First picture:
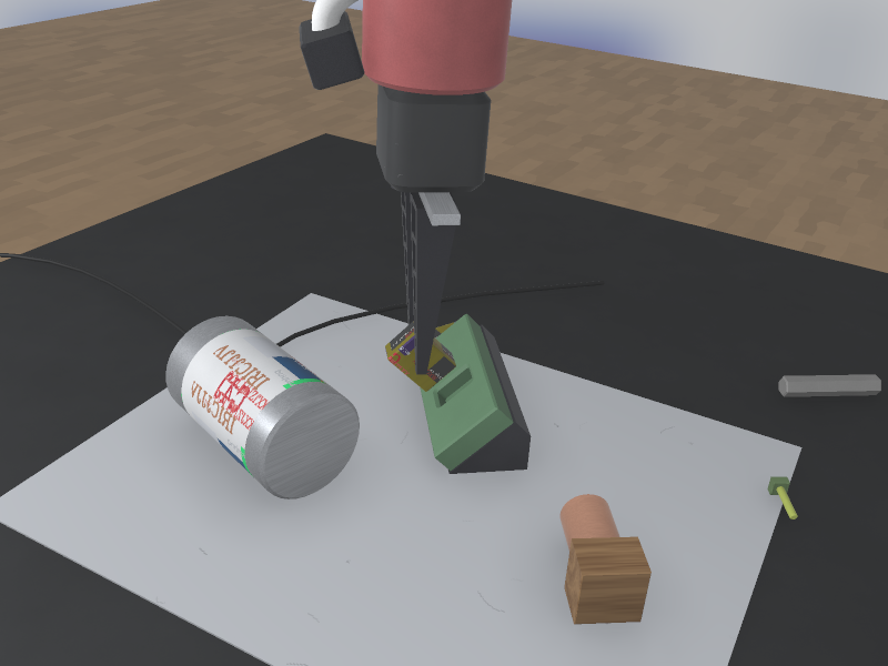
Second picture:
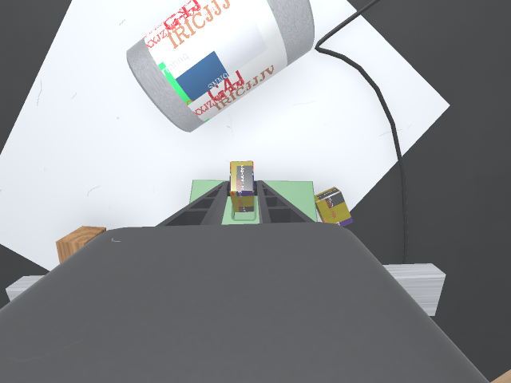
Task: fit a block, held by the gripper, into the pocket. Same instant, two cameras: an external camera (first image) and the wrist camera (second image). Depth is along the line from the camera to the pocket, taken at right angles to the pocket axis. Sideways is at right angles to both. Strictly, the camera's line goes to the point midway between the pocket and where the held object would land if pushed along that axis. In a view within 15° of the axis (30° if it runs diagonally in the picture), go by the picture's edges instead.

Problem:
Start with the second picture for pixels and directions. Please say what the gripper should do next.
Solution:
It's lined up and straight, so guide it straight in.

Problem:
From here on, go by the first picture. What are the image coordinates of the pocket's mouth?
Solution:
(452, 385)

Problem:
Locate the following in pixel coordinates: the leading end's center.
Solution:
(439, 372)

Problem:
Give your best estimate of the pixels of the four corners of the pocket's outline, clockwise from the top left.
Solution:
(435, 390), (466, 364), (471, 380), (438, 406)

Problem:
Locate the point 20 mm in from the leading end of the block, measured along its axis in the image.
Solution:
(417, 354)

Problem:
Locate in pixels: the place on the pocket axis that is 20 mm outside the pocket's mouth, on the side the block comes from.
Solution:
(432, 366)

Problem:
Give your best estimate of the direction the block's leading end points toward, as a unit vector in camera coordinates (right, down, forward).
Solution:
[0.66, 0.59, 0.47]

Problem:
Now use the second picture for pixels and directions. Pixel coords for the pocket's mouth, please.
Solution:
(244, 204)

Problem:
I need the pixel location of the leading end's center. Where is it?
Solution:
(243, 198)

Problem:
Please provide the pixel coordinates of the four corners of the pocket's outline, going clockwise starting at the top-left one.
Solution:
(234, 190), (254, 190), (254, 218), (233, 218)

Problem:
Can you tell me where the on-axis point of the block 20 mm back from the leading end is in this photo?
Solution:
(242, 186)

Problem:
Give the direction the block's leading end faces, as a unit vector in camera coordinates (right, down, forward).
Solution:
[0.00, 0.47, 0.88]

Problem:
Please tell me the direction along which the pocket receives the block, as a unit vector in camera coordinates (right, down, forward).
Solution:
[-0.01, 0.45, 0.89]

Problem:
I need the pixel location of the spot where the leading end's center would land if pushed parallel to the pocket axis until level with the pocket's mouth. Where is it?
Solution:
(244, 204)

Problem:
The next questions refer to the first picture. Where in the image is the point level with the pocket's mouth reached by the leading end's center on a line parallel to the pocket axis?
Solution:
(453, 385)
